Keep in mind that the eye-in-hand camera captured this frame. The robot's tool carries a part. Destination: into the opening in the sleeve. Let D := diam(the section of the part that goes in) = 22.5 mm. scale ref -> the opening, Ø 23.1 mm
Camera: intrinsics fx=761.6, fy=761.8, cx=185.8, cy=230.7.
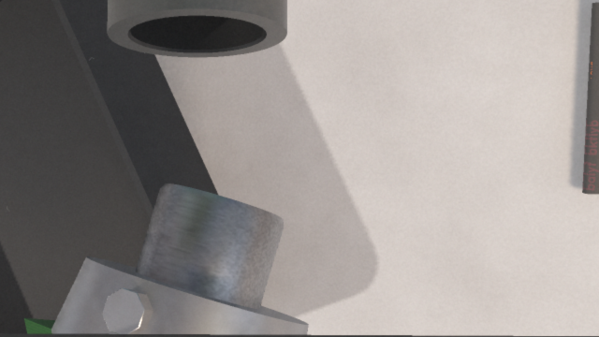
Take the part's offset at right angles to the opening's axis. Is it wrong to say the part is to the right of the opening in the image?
No
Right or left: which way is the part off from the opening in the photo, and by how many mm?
Right, 4.8 mm
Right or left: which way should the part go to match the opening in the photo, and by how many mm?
Left, 4.8 mm
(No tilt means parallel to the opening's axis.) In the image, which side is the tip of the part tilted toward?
Right
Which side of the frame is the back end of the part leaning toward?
Left
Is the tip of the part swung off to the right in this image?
Yes.
